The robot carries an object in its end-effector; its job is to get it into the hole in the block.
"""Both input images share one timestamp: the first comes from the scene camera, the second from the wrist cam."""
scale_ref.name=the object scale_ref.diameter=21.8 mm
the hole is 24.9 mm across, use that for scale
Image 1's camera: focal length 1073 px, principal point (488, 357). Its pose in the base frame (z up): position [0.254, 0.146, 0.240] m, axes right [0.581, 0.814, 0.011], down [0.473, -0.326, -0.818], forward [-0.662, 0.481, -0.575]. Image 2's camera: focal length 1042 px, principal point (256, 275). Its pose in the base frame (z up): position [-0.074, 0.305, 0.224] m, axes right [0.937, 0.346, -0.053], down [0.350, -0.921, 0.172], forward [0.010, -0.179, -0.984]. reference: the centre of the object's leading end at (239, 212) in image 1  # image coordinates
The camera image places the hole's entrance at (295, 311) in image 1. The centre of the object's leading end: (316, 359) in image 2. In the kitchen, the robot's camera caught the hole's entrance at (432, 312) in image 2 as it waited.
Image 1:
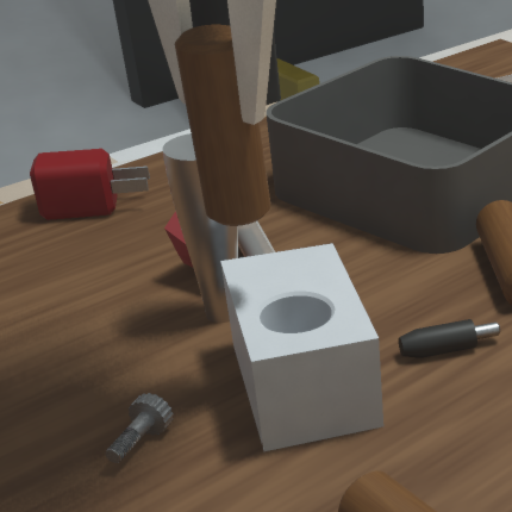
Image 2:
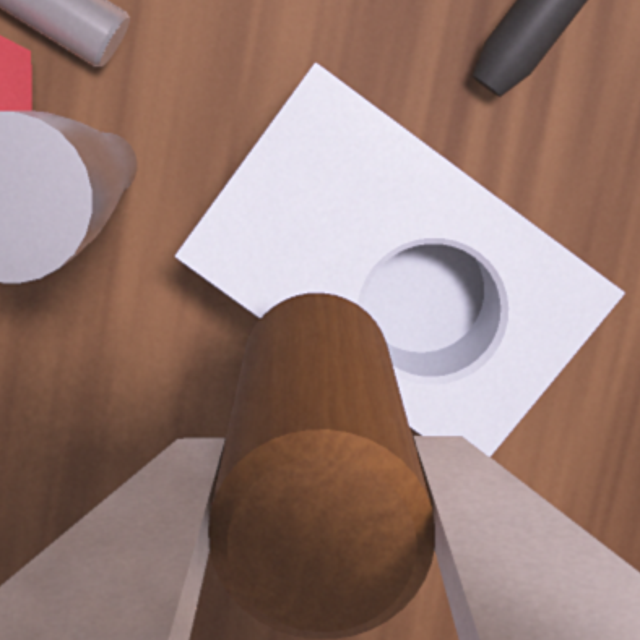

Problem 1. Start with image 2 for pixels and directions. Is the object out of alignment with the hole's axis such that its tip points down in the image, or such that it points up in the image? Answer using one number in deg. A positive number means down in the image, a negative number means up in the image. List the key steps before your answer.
Tip at (316, 359)
50 mm back along its center line: (320, 495)
If it were straight, that would be at (318, 479)
The difference has a component of 16.4 px down in the image
At about 9.08 px/mm, that's 16.4 / 9.08 = 1.8 mm
Its tail end leans asin(1.8 / 50) = 2° that way, so its tip points up in the image
=> -2
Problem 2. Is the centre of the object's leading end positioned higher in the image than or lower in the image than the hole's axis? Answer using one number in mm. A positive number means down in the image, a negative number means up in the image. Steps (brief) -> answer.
Tip at (316, 359), hole at (432, 312)
Gap along the axis ≈ 32.3 mm
Pushed straight in, it lands at (316, 314)
Its miss has a component of 3.6 px down in the image
Scale that way ≈ 5.38 px/mm
Offset = 3.6 / 5.38 = 0.7 mm
=> +0.7
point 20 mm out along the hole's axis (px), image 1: (290, 261)
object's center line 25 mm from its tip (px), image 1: (228, 145)
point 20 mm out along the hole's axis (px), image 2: (446, 337)
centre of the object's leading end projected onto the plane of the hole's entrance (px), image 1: (250, 294)
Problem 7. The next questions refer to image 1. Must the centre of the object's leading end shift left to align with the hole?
no
